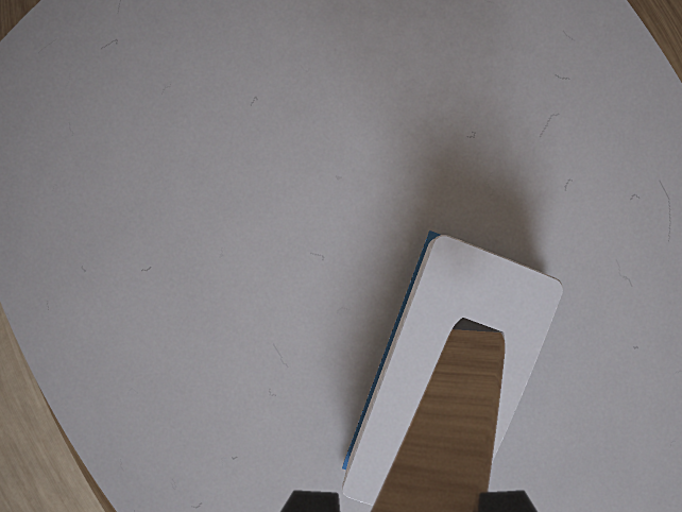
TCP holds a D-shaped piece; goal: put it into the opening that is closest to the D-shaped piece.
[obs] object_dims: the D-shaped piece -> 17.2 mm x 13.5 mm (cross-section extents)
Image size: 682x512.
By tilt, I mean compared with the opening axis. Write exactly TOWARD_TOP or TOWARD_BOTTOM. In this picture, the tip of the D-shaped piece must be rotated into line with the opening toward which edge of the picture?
TOWARD_BOTTOM
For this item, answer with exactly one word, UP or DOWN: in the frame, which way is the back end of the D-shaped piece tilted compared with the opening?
DOWN
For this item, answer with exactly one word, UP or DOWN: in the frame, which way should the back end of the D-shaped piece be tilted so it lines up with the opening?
UP
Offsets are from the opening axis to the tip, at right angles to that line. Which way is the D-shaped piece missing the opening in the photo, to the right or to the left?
It's missing it to the left.
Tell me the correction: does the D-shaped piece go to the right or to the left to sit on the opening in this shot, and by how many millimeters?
To the right, 4.6 millimeters
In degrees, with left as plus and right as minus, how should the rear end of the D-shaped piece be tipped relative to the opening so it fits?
-14°
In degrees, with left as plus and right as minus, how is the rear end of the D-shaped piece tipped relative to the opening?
+14°
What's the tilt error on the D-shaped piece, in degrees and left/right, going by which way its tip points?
14° right
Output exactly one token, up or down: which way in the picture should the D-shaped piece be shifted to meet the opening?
down
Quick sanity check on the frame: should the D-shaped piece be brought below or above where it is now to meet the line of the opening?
Below
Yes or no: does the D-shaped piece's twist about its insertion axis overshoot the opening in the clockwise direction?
No
